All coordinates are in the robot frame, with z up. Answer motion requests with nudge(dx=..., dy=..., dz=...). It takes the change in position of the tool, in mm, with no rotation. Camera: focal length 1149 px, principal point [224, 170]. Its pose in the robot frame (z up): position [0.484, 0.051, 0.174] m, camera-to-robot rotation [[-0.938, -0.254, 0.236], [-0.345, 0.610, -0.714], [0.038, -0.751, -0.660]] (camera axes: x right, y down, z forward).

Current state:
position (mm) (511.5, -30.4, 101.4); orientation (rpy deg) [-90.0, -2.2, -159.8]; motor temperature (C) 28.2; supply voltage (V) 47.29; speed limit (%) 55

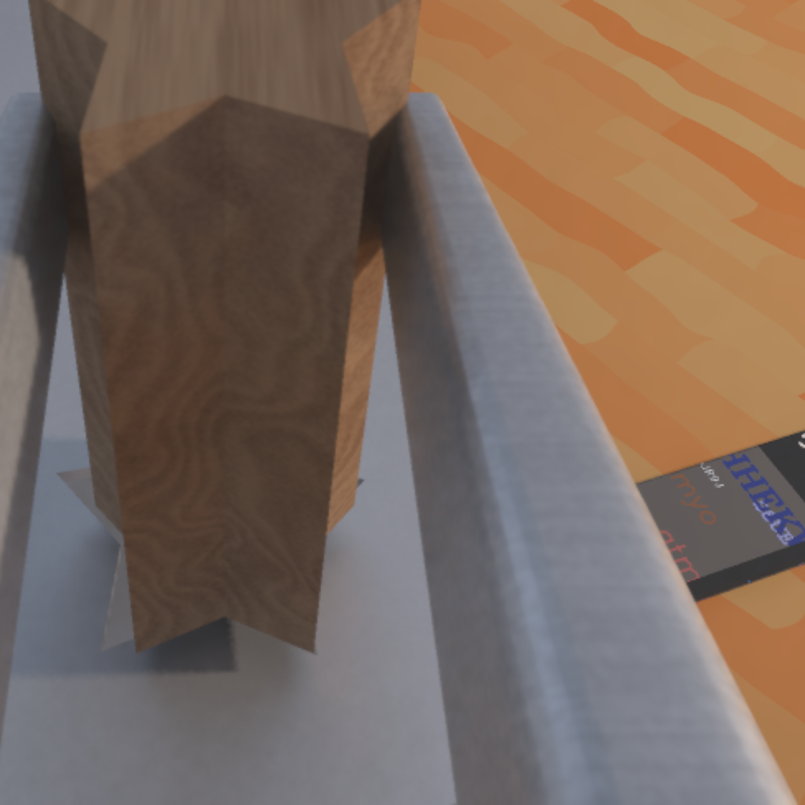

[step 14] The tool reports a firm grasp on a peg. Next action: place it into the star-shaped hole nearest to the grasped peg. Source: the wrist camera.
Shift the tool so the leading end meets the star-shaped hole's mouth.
nudge(dx=3.5, dy=-4.5, dz=-3.7)

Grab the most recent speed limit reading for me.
55%

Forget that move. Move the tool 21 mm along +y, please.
nudge(dx=0.0, dy=21.0, dz=0.0)
